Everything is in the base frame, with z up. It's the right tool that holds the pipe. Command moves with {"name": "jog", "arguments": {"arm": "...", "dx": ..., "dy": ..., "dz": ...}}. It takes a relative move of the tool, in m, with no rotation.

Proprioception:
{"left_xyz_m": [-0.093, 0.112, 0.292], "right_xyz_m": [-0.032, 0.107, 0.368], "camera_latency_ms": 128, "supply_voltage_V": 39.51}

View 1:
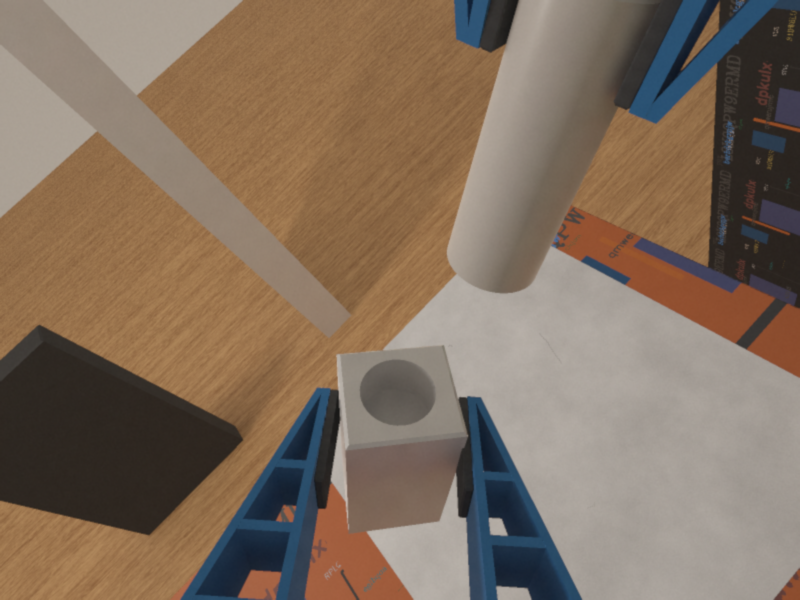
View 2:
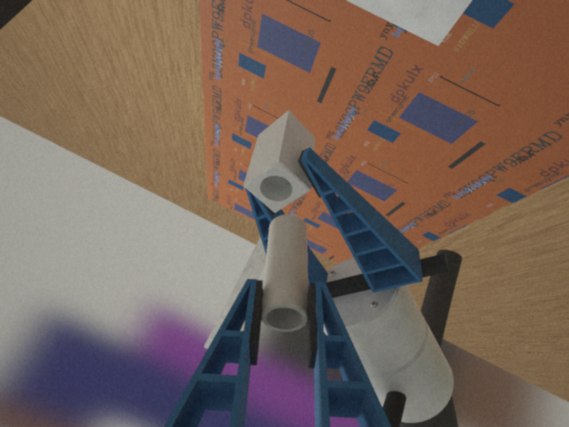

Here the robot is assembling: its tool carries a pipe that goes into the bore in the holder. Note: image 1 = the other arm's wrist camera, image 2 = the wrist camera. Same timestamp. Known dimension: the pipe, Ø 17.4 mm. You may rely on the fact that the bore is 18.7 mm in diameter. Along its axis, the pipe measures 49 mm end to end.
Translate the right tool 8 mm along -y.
{"name": "jog", "arguments": {"arm": "right", "dx": 0.000, "dy": -0.008, "dz": 0.000}}
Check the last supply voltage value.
39.51 V
